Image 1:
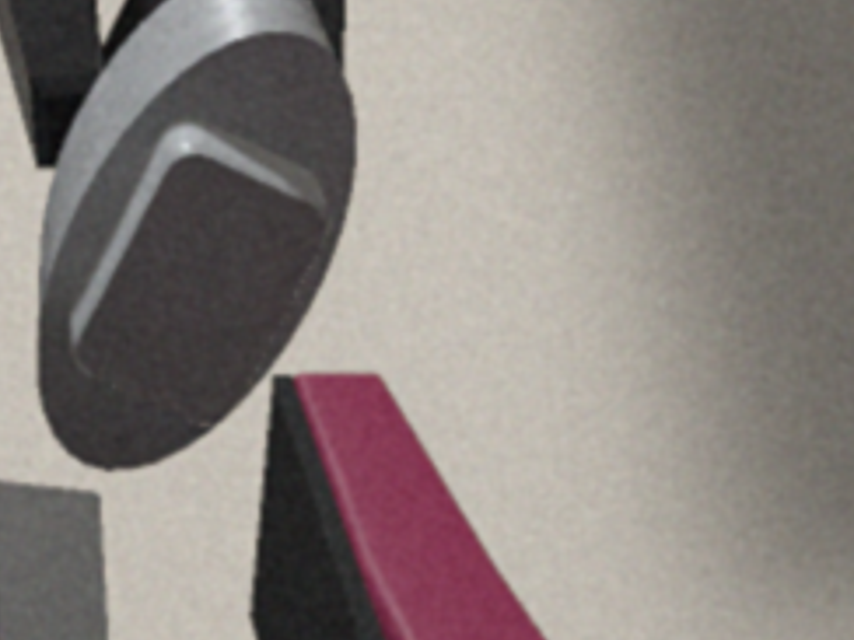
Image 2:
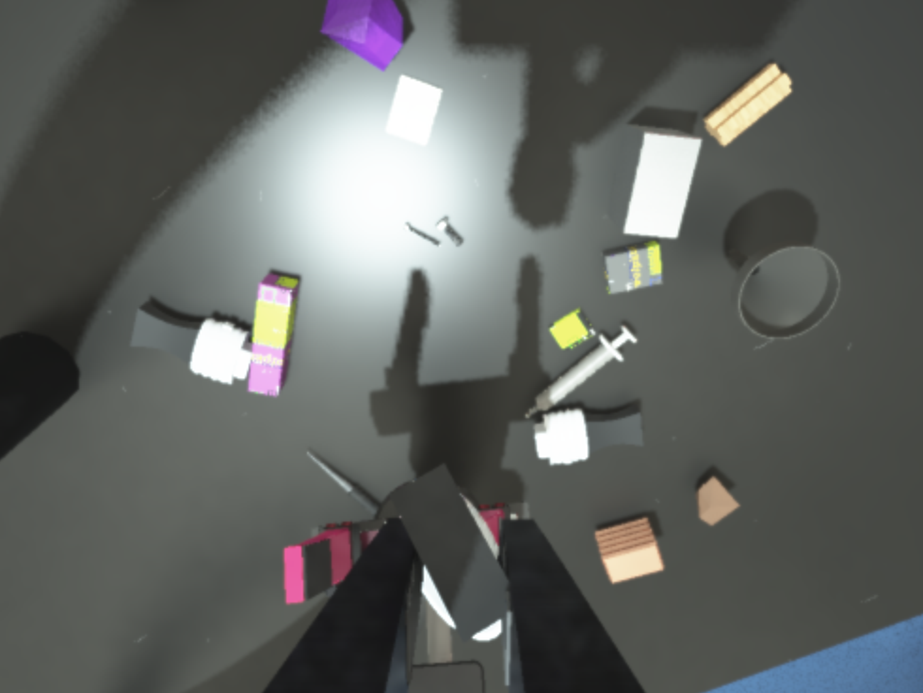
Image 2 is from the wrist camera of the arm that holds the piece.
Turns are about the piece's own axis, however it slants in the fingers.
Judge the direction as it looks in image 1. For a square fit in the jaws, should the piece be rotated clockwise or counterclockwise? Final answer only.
counterclockwise
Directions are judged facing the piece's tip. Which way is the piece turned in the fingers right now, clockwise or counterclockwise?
clockwise
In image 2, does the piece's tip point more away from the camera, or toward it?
away
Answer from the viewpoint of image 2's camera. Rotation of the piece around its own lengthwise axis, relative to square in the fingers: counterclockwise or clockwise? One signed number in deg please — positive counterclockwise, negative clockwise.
30
